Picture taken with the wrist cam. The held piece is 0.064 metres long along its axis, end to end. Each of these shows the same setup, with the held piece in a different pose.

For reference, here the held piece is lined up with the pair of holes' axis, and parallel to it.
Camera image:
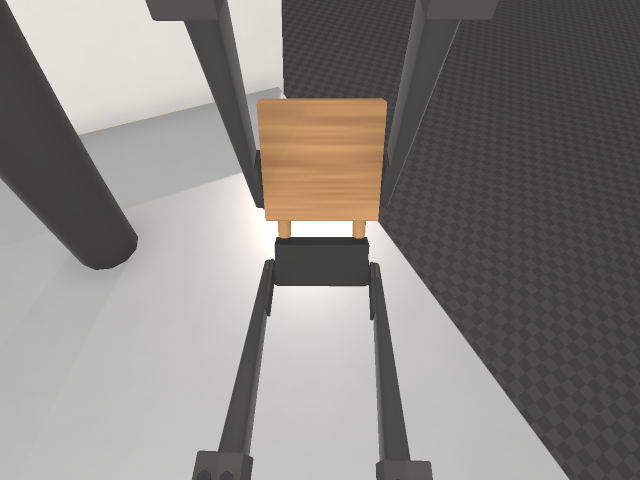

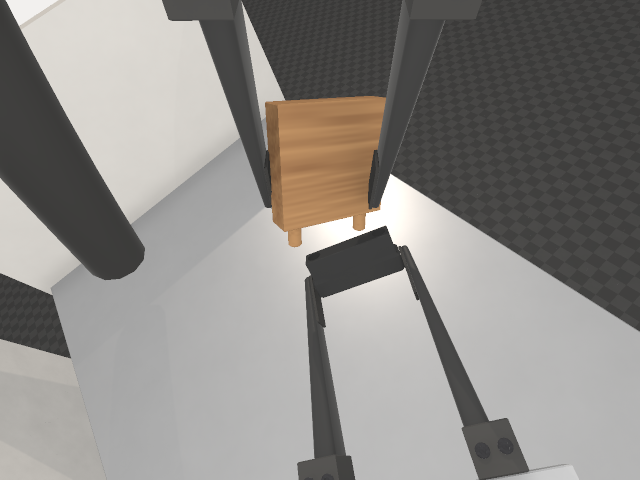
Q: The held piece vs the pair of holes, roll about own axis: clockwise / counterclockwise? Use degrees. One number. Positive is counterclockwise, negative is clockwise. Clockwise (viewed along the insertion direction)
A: 30

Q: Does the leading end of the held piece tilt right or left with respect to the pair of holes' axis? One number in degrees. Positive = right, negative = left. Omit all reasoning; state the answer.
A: -23

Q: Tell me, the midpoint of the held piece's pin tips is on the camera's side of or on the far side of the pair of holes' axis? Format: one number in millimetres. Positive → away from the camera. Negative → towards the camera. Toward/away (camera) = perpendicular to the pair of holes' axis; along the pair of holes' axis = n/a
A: -7.1

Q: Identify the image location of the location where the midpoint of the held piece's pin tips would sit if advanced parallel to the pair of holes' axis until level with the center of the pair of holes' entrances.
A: [337, 255]

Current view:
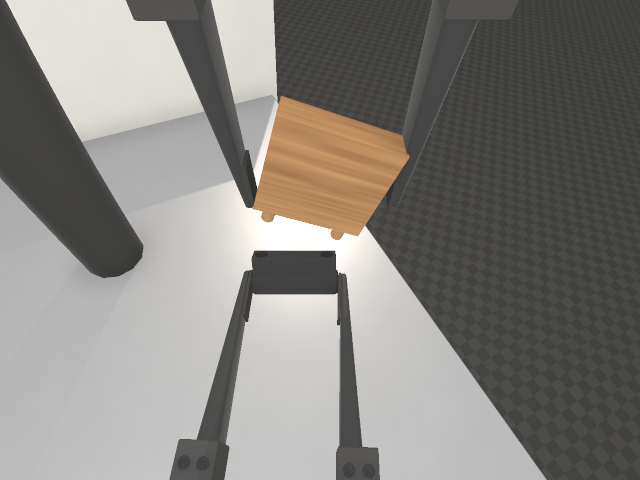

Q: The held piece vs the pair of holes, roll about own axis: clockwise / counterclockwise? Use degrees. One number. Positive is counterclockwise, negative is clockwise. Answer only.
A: 0

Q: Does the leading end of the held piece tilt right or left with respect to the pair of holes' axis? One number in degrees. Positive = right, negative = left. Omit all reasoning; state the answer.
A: -16

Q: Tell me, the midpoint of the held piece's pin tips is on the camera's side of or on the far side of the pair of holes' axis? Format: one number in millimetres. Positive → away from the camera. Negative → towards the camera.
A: -8.4

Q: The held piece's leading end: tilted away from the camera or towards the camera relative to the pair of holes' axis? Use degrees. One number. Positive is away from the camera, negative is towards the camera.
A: 27

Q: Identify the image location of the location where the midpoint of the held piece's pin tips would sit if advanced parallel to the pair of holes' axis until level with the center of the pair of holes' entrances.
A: [303, 261]

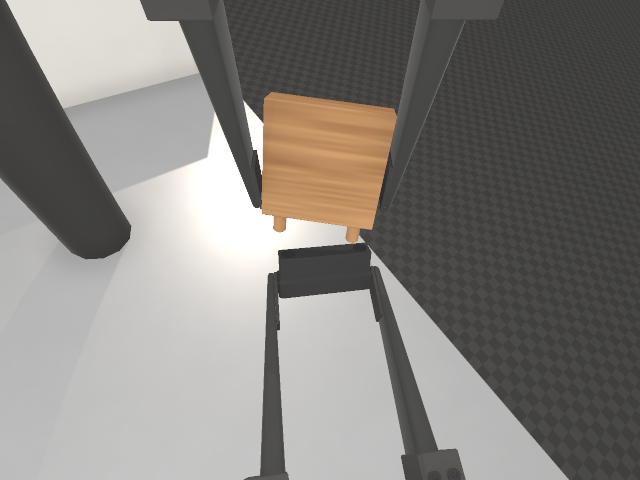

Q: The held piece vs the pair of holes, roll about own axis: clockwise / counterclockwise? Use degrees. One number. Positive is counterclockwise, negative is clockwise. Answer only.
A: -16

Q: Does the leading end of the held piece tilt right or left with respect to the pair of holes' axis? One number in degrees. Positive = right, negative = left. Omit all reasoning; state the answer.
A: -6

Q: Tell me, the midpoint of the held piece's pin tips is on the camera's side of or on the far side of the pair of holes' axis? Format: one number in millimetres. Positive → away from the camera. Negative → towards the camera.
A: 2.8

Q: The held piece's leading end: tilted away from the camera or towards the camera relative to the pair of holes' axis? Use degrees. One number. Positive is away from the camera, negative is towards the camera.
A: 3

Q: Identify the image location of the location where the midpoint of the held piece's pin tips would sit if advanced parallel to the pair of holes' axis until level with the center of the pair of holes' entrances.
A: [315, 247]

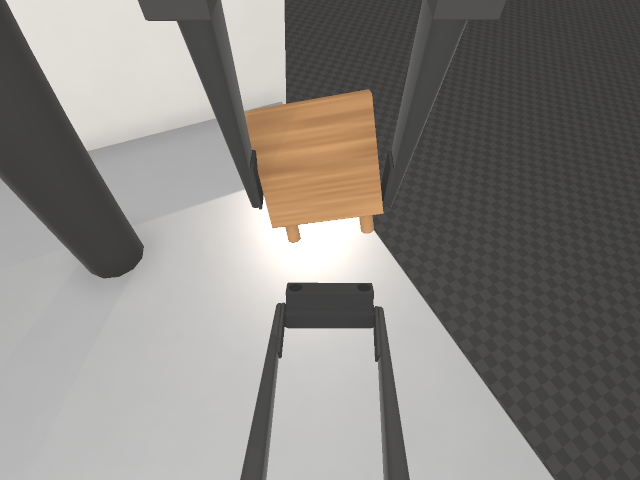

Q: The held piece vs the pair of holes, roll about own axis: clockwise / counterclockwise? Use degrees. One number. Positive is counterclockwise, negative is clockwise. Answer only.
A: -3

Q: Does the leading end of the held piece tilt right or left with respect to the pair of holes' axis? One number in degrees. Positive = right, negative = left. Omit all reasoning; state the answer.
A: 9

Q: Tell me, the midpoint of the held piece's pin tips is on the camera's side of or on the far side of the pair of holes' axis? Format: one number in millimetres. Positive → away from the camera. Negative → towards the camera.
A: 0.0

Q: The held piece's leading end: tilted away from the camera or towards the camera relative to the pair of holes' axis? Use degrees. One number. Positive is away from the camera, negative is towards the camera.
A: 1

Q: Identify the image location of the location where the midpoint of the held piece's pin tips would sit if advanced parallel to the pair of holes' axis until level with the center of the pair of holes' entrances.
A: [330, 287]

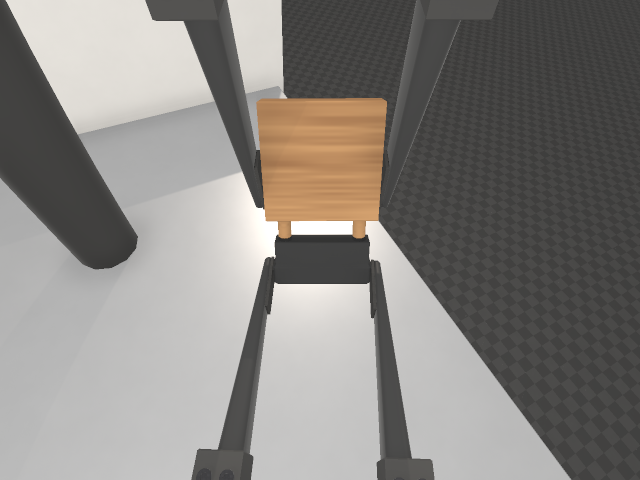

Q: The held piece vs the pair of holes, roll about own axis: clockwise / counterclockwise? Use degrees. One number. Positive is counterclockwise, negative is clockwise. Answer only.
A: 0

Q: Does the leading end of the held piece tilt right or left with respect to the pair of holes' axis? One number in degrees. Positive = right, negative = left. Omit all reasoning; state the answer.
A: 0

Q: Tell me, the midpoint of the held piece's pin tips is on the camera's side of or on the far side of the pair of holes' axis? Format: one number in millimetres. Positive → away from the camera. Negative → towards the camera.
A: 0.3

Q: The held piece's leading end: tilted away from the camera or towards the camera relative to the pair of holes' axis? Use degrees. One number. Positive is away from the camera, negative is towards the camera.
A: 0

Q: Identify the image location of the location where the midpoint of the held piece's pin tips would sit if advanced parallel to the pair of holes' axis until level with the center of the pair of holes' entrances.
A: [321, 238]

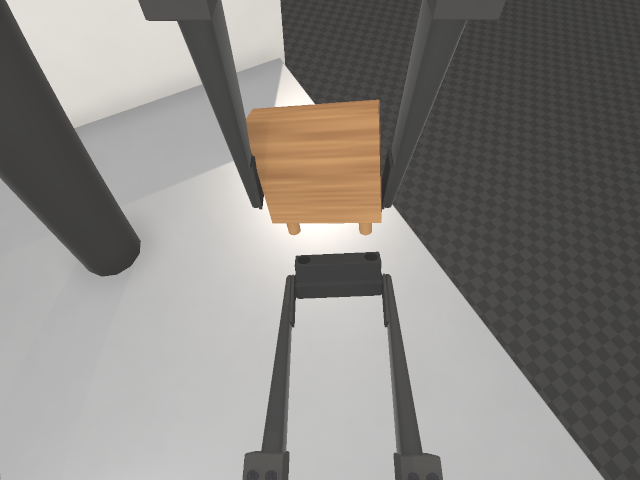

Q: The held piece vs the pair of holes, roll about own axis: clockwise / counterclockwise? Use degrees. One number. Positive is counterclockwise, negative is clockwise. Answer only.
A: -9

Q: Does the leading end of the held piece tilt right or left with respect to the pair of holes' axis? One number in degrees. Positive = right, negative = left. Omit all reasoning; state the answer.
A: 4

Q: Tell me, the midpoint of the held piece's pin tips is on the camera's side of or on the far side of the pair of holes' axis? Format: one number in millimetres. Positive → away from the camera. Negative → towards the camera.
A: -3.0

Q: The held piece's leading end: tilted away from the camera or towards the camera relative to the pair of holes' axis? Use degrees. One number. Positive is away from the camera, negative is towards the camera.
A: 9

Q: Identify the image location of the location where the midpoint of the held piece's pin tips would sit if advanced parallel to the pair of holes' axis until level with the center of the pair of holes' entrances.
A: [331, 261]

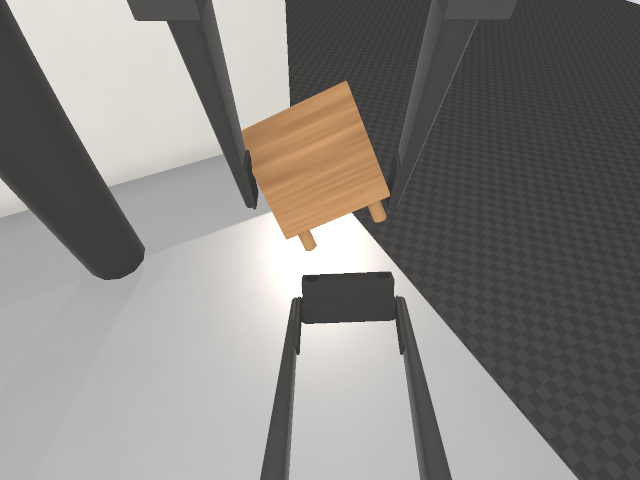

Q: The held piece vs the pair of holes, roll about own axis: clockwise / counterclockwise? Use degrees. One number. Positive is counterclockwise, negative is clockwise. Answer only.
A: 0

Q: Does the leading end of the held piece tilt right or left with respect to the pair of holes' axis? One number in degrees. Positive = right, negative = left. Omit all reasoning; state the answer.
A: 21

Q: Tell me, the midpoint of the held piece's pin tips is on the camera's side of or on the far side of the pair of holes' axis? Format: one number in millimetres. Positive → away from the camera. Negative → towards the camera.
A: -0.4

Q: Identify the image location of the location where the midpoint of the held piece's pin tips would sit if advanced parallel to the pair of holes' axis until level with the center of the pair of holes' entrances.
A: [346, 277]
